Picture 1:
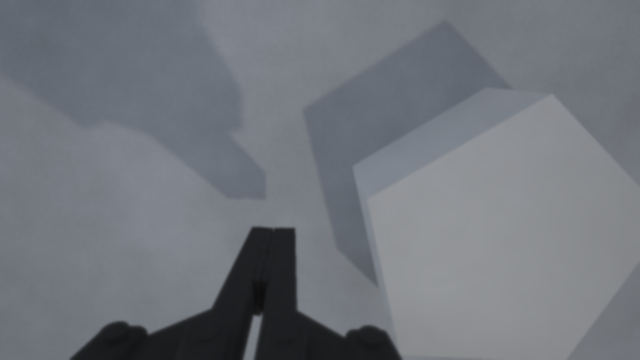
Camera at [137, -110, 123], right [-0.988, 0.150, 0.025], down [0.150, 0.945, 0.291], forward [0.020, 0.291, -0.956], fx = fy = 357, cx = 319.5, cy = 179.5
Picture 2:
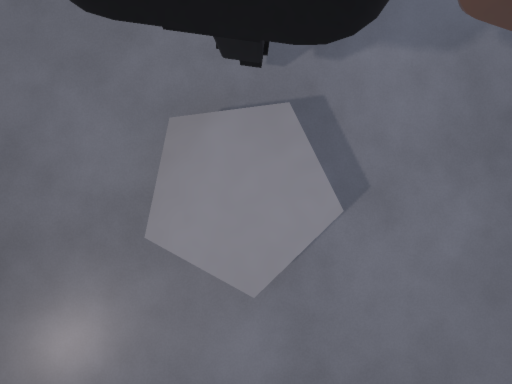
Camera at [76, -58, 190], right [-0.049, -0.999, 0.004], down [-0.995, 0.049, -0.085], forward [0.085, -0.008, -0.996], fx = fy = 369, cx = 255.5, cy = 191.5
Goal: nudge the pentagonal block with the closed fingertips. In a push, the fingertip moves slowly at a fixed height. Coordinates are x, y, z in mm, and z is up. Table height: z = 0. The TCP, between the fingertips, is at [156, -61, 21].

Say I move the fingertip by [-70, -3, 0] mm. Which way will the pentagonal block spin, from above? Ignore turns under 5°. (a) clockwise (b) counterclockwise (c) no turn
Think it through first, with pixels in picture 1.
The push goes from [273, 242] to [495, 198].
In picture 1, it goes mostly right.
The center of mass is at [481, 229]. Projected to the push's height, it's at [487, 234].
The push's line passes above the center of mass.
Pushing right, above the center of mass, turns it clockwise.
Answer: a

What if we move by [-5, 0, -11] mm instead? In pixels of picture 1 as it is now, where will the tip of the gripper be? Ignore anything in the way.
[291, 225]
